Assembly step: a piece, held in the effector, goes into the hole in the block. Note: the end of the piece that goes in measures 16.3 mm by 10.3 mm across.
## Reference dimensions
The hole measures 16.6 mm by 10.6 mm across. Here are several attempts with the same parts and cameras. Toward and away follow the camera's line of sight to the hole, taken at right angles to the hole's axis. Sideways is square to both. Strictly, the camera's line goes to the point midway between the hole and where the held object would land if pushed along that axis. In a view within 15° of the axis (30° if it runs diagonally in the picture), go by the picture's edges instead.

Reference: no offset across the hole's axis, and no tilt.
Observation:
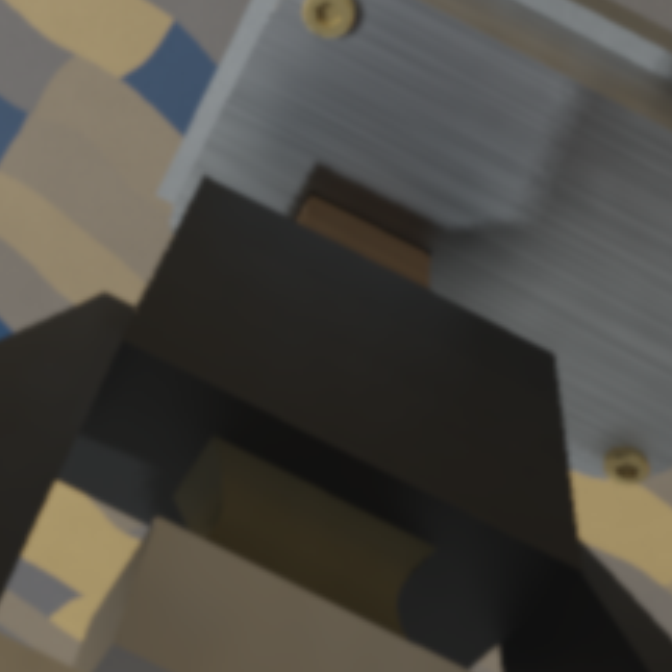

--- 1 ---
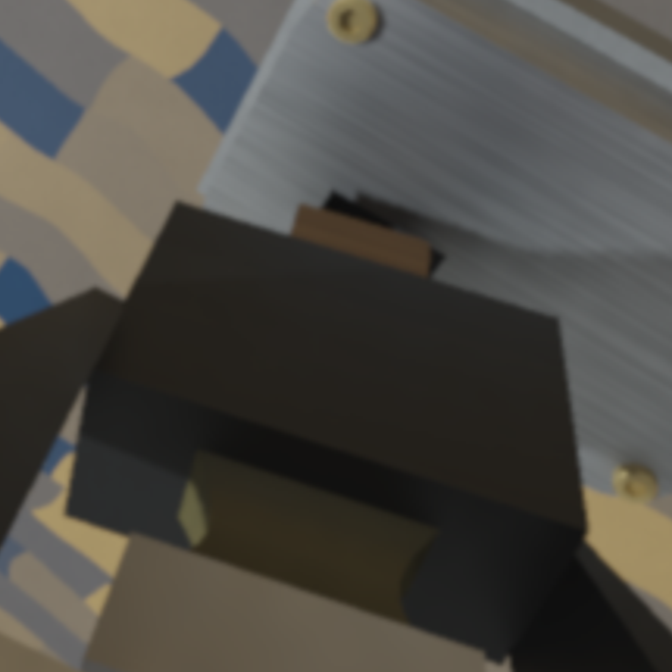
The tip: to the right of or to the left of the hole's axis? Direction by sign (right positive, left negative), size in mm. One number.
-1.8
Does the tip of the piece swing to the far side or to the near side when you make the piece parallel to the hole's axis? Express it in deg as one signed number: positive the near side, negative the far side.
0
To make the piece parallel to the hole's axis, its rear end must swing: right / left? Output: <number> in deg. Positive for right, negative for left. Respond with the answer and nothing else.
-6
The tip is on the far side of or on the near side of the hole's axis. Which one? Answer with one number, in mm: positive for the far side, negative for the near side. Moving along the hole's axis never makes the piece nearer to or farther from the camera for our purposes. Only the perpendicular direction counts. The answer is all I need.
-2.4
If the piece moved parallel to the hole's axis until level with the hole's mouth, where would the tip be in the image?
(361,231)

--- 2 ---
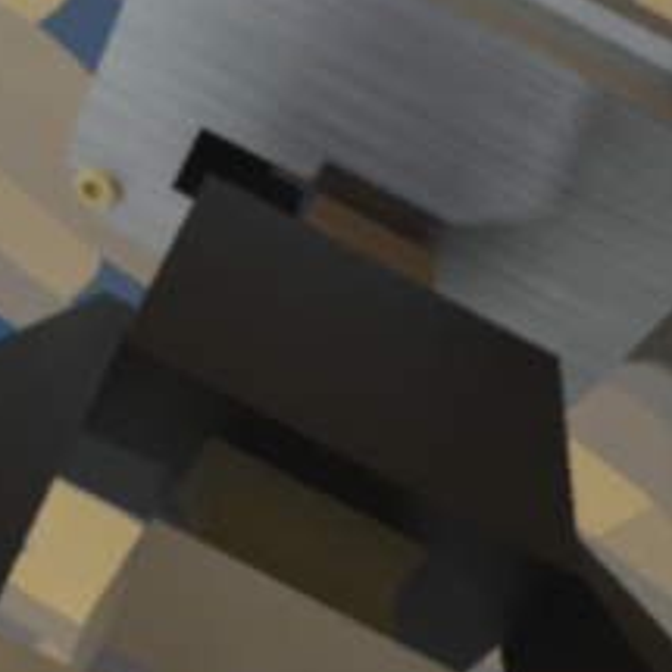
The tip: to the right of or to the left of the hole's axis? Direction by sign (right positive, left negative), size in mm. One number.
15.4
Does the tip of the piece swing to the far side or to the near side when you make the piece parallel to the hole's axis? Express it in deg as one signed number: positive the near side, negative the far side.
0
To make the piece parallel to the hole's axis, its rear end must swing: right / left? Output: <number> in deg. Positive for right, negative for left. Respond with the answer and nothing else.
1
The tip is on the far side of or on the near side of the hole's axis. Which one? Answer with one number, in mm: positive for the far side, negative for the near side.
3.6
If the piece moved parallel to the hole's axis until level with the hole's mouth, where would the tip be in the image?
(358,247)

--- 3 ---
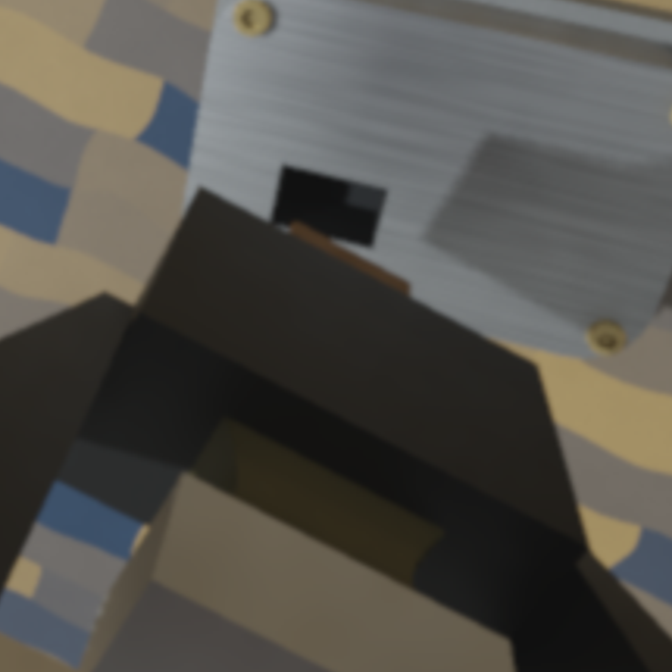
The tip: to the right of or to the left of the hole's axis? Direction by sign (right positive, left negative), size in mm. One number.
2.9
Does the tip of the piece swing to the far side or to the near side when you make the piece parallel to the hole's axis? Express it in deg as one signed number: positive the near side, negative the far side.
2
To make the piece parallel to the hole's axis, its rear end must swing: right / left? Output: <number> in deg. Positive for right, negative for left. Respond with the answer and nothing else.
-3
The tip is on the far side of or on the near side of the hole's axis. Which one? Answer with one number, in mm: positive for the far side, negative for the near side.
-2.8
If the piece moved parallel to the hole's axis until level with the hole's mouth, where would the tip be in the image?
(349,194)

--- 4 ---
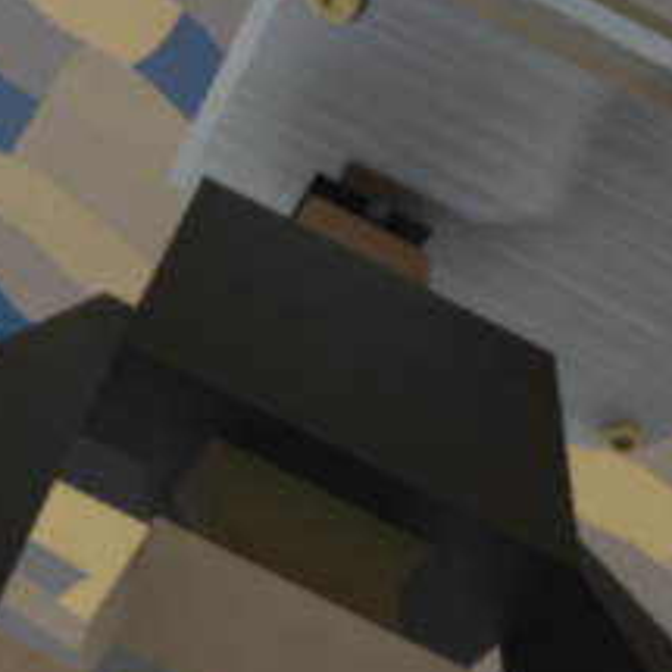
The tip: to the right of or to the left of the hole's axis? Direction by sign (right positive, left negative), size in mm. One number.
-0.1
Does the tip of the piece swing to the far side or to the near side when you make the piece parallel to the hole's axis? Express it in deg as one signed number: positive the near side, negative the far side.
0
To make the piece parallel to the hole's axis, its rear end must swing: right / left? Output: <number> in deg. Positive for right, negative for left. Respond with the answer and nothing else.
0
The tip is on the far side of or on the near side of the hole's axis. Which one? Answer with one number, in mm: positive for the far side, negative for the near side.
0.0
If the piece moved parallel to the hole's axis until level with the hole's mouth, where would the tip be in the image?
(355,229)

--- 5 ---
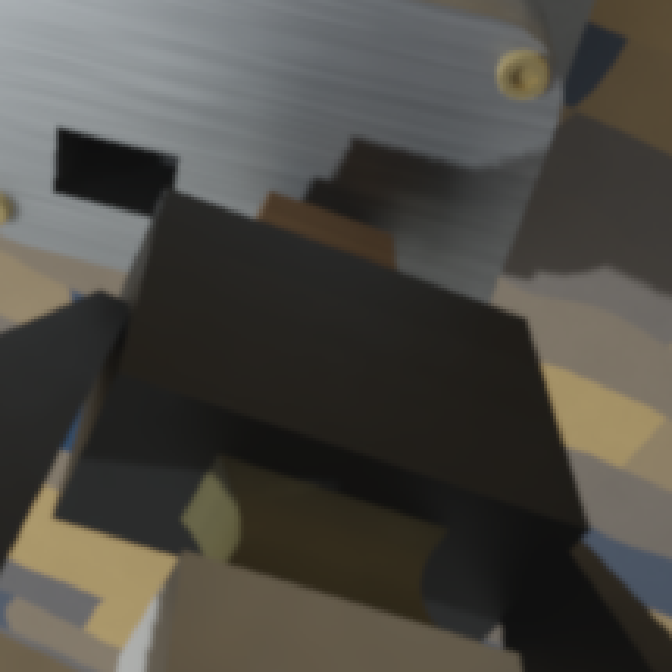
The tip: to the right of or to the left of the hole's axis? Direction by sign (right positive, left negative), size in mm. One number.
26.6
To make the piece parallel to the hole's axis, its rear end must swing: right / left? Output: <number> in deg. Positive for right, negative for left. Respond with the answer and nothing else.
-8
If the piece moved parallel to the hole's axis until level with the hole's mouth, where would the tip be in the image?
(318,222)

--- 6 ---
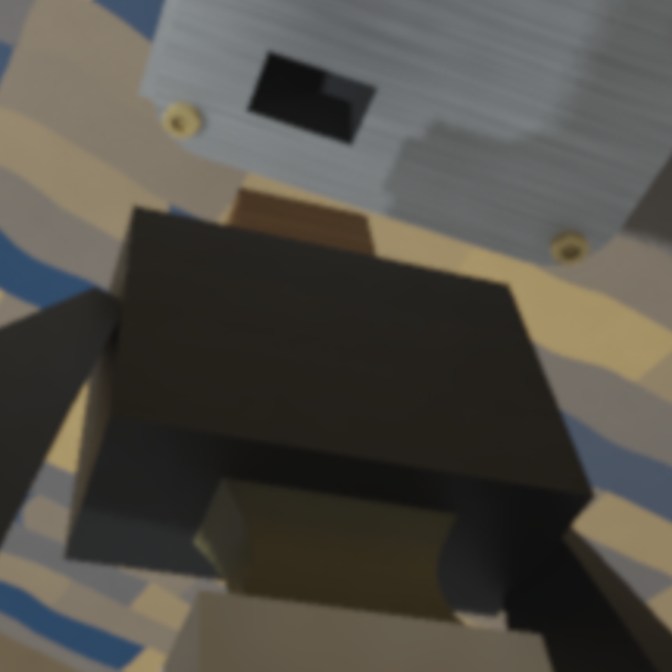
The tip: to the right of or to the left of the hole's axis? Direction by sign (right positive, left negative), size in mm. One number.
-1.0
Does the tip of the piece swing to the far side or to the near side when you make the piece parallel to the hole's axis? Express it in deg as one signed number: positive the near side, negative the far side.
-2
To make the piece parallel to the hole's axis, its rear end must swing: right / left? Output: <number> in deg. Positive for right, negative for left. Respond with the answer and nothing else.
-8
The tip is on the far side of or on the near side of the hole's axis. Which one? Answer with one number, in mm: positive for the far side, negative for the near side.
4.5
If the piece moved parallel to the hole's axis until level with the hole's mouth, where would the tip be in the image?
(301,125)
